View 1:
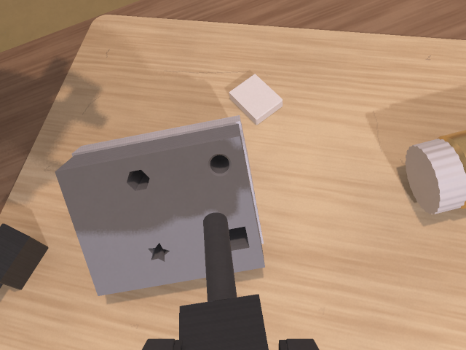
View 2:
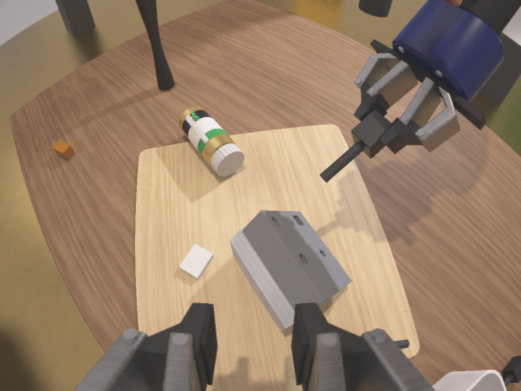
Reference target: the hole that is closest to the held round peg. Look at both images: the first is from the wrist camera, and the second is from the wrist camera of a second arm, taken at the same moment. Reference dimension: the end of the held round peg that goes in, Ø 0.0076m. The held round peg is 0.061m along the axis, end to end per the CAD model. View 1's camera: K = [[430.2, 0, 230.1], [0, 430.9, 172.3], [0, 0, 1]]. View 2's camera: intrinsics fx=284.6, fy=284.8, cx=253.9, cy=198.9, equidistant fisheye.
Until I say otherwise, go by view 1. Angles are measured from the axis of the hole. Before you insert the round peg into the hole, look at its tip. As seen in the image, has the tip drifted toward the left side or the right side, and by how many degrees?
The left side, 6 degrees
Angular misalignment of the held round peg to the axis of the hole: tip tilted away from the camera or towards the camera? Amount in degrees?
Towards, 17°
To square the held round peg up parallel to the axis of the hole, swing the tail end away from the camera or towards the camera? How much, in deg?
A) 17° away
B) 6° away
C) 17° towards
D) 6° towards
C
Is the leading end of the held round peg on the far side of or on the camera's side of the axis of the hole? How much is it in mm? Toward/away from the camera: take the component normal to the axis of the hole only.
Far side, 4 mm
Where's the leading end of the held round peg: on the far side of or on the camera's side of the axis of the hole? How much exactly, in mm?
Far side, 4 mm
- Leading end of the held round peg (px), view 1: [215, 221]
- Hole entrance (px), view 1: [219, 165]
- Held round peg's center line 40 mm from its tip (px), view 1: [225, 336]
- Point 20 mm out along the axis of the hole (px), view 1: [218, 181]
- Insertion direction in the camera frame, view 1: [0.00, -0.32, 0.95]
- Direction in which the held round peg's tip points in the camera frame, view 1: [-0.09, -0.58, 0.81]
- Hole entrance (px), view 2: [276, 220]
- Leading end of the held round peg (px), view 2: [322, 178]
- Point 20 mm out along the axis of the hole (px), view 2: [294, 202]
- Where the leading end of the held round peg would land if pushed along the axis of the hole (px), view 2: [279, 222]
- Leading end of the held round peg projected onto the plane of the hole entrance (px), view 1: [218, 173]
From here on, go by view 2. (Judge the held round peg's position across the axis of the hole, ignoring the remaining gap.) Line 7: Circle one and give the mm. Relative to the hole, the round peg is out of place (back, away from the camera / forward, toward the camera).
Back, away from the camera, 3 mm
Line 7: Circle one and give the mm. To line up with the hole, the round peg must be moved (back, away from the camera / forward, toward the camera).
Forward, toward the camera, 3 mm
